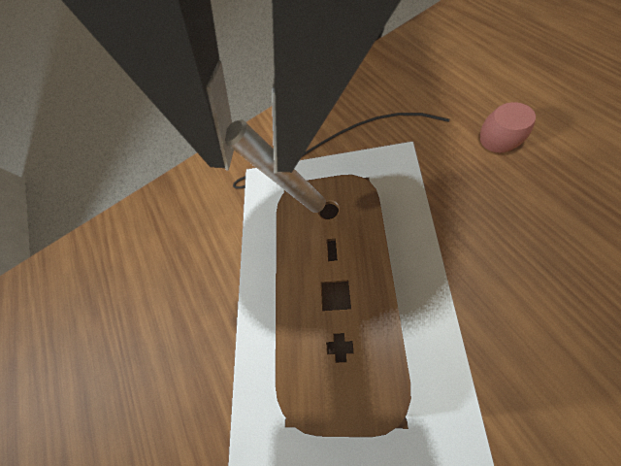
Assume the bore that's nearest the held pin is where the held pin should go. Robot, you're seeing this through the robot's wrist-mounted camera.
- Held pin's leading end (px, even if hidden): (318, 204)
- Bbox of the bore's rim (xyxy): [318, 200, 338, 218]
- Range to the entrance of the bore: 14.4 cm

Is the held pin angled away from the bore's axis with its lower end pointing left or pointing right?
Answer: Right
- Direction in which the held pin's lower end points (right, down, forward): [0.48, 0.30, 0.82]
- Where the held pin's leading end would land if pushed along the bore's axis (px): (322, 216)
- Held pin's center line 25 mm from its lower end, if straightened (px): (307, 177)
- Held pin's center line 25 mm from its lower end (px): (291, 181)
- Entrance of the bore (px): (328, 209)

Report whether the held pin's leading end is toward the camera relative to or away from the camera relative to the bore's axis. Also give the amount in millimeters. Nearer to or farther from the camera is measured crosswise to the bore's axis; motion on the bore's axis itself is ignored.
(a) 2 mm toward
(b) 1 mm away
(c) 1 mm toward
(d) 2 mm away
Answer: a

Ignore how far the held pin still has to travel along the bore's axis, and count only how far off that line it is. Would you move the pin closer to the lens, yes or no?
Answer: No

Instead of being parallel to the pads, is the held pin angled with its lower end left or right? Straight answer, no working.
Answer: Right
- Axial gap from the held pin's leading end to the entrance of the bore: 14 mm
